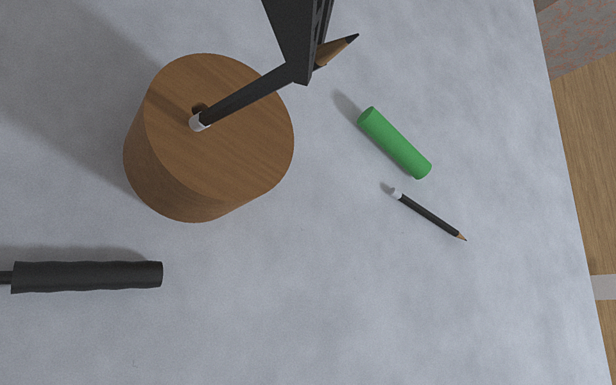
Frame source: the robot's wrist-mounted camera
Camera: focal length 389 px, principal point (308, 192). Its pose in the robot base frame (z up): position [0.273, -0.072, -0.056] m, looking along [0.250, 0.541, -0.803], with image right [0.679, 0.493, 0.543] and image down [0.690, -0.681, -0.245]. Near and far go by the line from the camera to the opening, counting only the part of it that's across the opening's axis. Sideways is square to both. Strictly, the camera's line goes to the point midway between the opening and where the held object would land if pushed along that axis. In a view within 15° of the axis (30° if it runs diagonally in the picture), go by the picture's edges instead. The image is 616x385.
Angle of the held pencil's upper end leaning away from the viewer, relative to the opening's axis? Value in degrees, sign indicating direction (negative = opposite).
-0.9
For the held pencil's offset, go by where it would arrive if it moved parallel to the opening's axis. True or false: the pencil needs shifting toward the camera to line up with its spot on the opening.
False
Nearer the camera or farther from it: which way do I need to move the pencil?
Farther from it.
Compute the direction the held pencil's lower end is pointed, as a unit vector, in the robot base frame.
[-0.19, -0.01, -0.98]
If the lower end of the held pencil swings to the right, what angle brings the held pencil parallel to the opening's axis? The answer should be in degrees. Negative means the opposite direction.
10.6
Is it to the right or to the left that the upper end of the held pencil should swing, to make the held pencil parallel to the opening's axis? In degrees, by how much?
left, 10.6°
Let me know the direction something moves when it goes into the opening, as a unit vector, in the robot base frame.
[0.00, 0.00, -1.00]
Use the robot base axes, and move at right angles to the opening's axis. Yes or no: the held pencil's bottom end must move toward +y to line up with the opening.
yes
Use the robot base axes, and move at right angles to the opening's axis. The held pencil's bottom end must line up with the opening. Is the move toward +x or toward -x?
-x
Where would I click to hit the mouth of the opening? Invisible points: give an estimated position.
(201, 111)
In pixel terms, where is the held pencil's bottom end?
(195, 124)
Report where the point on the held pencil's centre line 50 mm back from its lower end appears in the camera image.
(253, 92)
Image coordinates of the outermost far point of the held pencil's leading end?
(198, 120)
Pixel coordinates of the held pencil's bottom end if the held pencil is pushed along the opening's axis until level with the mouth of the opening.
(193, 126)
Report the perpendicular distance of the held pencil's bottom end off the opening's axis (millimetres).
9.6 mm
